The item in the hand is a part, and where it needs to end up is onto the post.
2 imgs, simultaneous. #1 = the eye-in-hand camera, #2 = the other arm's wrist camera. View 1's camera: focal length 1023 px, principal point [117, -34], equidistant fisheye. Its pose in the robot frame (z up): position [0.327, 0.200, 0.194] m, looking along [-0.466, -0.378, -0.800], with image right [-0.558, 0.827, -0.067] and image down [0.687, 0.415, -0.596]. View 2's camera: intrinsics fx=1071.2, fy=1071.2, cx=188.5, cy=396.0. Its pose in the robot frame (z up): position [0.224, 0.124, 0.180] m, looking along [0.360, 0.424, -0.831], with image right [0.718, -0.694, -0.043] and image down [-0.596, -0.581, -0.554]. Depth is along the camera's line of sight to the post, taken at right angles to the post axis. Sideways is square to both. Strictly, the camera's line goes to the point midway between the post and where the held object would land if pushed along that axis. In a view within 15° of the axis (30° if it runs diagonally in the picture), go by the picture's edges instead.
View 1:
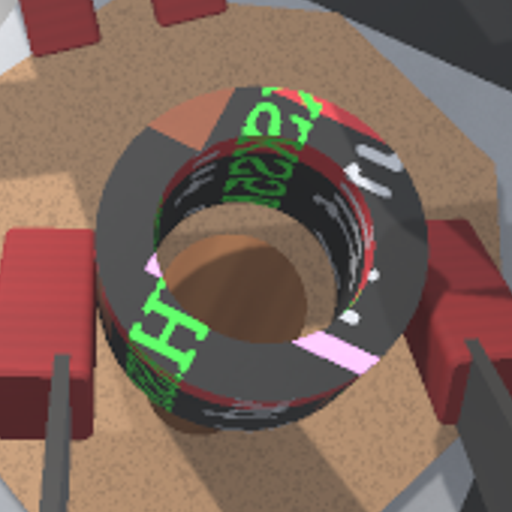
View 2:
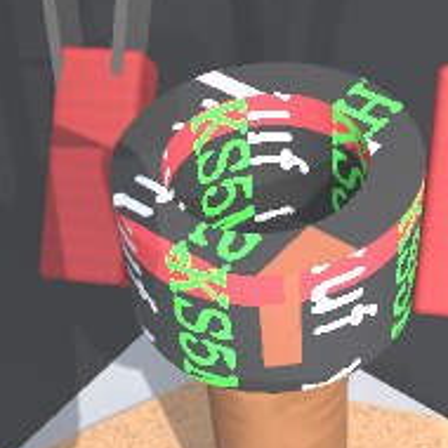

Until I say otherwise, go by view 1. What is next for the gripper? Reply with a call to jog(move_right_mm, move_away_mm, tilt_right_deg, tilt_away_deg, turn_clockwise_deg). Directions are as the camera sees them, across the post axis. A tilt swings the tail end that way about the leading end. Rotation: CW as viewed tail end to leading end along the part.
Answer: jog(-0.5, 1.1, 0, 0, 0)
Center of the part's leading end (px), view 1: [242, 290]
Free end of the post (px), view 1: [232, 304]
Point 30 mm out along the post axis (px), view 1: [263, 228]
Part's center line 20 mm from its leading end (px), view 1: [264, 237]
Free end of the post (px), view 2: [274, 343]
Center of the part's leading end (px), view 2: [272, 283]
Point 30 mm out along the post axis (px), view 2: [263, 175]
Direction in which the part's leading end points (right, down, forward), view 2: [0.11, 0.60, 0.80]
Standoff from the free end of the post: 10.6 mm
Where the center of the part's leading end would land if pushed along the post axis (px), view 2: [276, 336]
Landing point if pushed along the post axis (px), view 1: [233, 312]
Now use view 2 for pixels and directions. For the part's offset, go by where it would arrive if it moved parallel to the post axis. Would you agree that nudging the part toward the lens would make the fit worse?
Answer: No
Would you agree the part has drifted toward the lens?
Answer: No
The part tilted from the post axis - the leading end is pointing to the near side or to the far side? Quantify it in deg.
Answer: 0°
